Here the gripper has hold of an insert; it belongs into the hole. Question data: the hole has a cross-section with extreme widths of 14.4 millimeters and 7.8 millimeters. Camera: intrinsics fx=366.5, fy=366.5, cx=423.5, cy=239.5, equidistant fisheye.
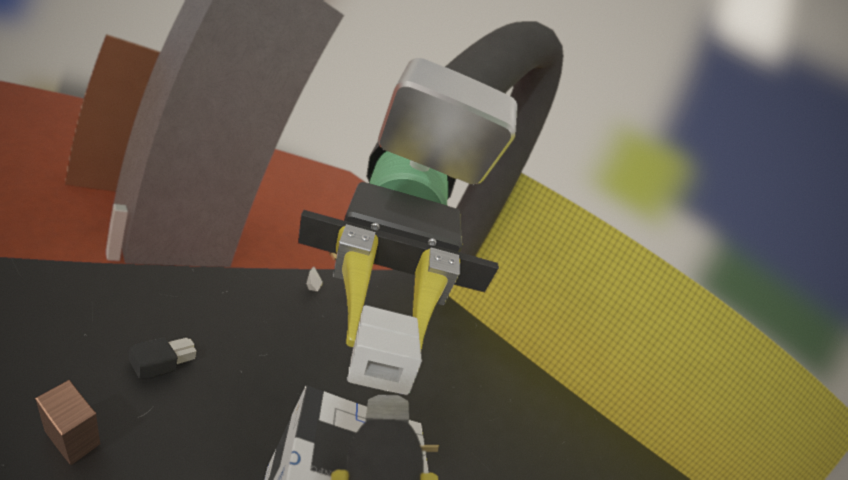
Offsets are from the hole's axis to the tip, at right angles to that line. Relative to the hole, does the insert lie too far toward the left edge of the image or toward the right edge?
It lies too far toward the right edge.
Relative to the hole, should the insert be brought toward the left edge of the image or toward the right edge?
It should be brought toward the left edge.
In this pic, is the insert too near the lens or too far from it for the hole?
Too near
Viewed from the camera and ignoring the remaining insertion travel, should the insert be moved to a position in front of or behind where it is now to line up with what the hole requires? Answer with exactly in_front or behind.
behind
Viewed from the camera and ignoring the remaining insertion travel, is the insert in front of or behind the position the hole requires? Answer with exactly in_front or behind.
in_front
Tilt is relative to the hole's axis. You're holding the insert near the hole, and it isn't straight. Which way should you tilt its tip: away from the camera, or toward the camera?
toward
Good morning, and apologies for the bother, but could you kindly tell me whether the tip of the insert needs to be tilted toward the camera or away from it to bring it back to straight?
Toward
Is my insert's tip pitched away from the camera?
Yes.
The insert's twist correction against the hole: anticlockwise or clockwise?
The twist correction is clockwise.
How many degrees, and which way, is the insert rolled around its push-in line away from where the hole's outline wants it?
13° counterclockwise.
